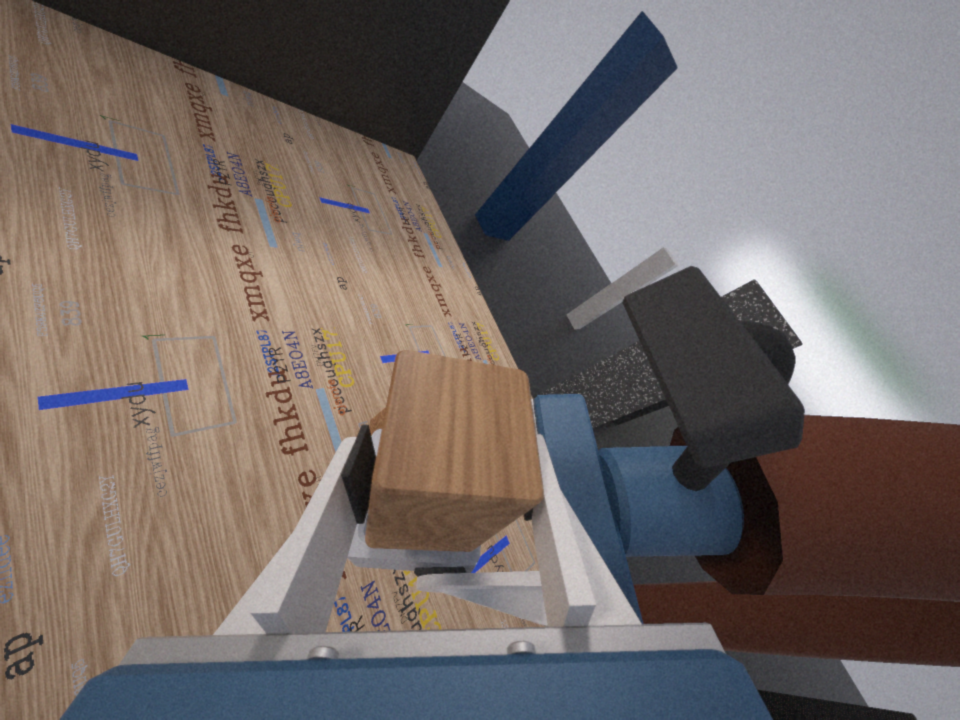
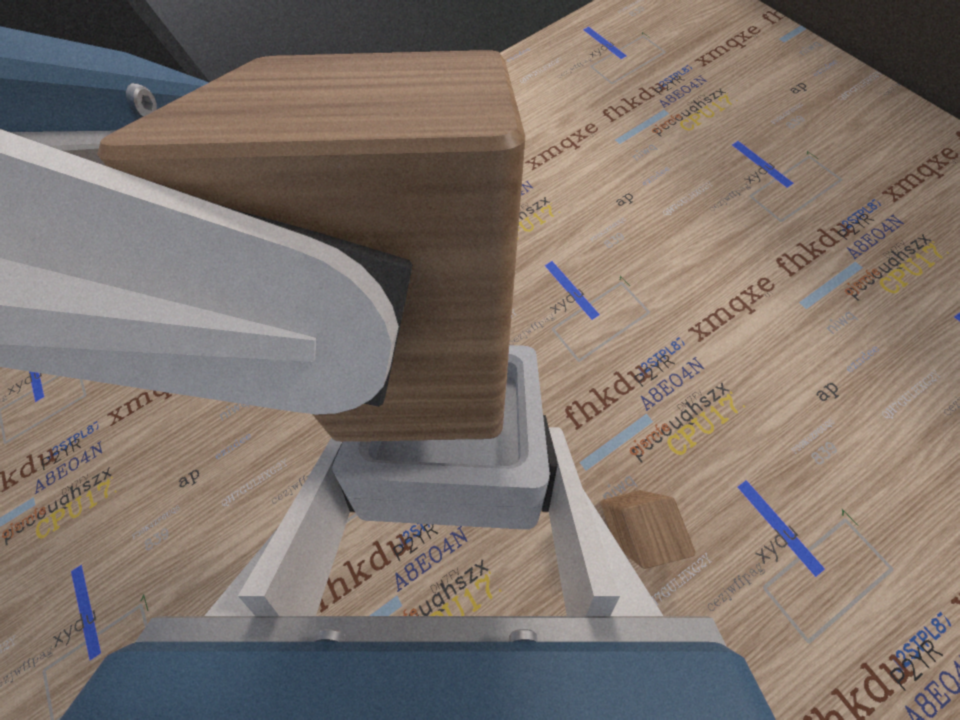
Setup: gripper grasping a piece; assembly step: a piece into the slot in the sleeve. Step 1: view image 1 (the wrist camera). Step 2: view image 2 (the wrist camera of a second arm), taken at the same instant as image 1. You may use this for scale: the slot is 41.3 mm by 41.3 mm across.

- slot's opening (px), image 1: [421, 489]
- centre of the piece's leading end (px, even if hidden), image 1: [426, 492]
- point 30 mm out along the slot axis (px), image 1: [418, 461]
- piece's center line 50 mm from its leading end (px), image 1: [456, 435]
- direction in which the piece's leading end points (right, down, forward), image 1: [-0.28, 0.62, 0.74]
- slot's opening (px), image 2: [451, 399]
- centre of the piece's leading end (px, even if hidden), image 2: [423, 371]
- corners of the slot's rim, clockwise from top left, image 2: [400, 353], [517, 357], [521, 462], [362, 455]
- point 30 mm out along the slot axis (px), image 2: [443, 316]
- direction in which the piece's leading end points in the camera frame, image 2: [0.02, 0.63, 0.78]
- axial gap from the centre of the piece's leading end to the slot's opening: 14.8 mm
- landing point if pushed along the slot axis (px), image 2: [429, 407]
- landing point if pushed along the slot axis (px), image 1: [427, 504]
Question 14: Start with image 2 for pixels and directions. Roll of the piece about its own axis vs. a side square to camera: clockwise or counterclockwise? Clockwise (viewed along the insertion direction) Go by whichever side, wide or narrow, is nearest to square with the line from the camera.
clockwise
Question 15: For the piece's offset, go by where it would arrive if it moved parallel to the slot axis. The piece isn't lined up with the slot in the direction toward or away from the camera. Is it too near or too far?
Too near
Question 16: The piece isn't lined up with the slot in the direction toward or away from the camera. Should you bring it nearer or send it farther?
Farther
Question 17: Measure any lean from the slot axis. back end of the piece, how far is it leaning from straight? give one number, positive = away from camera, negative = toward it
-10.1°
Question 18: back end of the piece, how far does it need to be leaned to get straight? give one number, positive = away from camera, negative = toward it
+10.1°
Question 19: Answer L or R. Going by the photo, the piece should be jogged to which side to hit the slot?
R
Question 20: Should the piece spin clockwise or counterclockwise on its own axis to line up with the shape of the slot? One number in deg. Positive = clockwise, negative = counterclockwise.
3.8
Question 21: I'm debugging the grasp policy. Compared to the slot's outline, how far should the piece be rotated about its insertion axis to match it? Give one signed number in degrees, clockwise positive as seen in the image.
3.8°
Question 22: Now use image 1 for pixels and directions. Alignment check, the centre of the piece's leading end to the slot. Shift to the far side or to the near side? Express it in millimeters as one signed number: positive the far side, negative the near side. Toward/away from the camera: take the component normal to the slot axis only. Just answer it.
6.6
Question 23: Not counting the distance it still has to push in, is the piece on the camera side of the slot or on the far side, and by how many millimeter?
On the camera side, 6.6 mm.
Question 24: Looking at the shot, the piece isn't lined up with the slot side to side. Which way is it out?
Right
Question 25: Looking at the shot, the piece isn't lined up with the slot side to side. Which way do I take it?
Left
